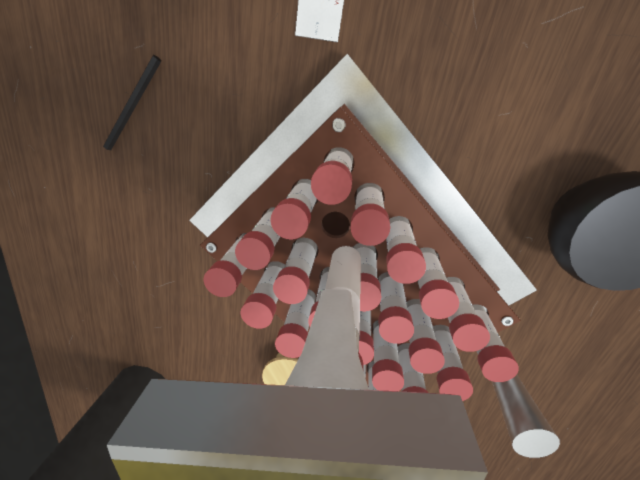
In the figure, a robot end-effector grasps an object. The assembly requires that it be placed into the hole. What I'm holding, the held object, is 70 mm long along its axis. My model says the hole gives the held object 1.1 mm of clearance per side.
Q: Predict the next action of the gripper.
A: Move the object 0.008 m left and 0.002 m closer to the camera. Then guide it straight in.
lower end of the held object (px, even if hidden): (346, 258)
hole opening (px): (335, 225)
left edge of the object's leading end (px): (333, 256)
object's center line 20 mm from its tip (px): (343, 281)
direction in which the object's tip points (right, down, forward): [0.12, -0.39, 0.91]
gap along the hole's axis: 0.031 m
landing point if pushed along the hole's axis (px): (349, 230)
